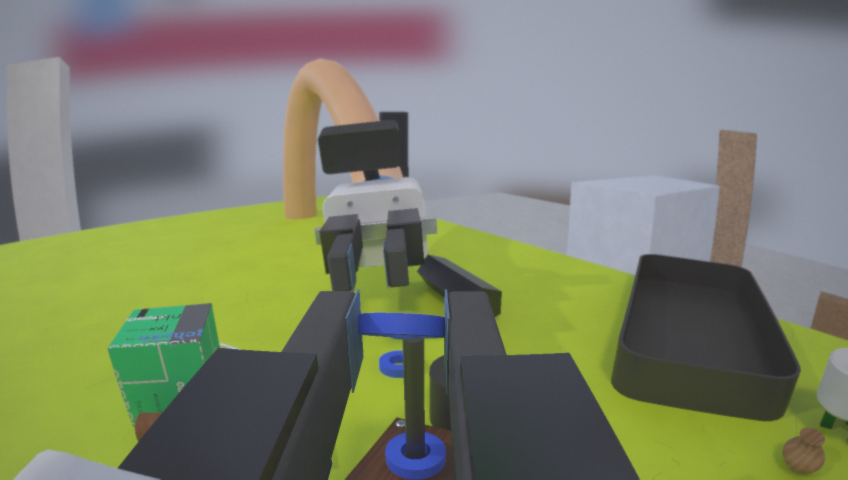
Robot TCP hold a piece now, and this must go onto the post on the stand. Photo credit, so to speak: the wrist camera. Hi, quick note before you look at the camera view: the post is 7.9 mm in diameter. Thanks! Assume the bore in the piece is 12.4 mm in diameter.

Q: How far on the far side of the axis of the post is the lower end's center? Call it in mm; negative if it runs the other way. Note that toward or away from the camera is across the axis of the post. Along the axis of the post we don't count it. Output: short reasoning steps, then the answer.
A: Lower end at [401, 336], post at [413, 337]
Gap along the axis ≈ 14.8 mm
Pushed straight on, it lands at [402, 380]
Its miss has a component of 42.1 px to the near side
Scale that way ≈ 1.48 px/mm
Offset = 42.1 / 1.48 = 28.4 mm
Answer: -28.4

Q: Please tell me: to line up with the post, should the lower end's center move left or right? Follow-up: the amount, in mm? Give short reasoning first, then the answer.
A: Lower end at [401, 336], post at [413, 337]
Gap along the axis ≈ 14.8 mm
Pushed straight on, it lands at [402, 380]
Its miss has a component of 11.4 px left
Scale that way ≈ 3.04 px/mm
Offset = 11.4 / 3.04 = 3.8 mm
Answer: right, 3.8 mm

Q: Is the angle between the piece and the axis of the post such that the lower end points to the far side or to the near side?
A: near side

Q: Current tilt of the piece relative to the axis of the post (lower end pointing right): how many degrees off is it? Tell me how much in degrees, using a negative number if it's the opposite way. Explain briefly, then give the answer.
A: Lower end at [401, 336]
10 mm back along its center line: [402, 302]
If it were straight, that would be at [400, 304]
The difference has a component of 1.9 px right
At about 3.53 px/mm, that's 1.9 / 3.53 = 0.5 mm
Its back end leans asin(0.5 / 10) = 3° that way, so its lower end points left
Answer: -3
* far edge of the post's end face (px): [413, 332]
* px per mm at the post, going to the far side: 1.3
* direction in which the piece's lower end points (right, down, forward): [-0.03, 0.97, -0.23]
